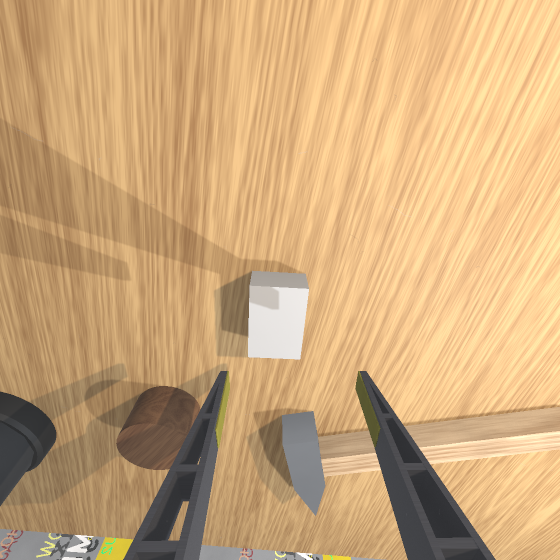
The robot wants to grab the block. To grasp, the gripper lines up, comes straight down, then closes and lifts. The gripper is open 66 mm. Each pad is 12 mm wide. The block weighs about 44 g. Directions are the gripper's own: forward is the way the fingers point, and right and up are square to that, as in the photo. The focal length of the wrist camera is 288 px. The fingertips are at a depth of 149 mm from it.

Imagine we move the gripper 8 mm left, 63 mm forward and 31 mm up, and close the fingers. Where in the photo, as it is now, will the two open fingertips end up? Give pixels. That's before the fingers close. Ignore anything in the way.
(228, 274) and (327, 275)

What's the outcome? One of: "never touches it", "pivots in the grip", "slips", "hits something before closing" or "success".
success

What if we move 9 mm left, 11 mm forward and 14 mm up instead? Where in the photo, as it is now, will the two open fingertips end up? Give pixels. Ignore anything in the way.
(214, 343) and (338, 343)

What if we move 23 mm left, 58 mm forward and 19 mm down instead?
(210, 339) and (301, 339)
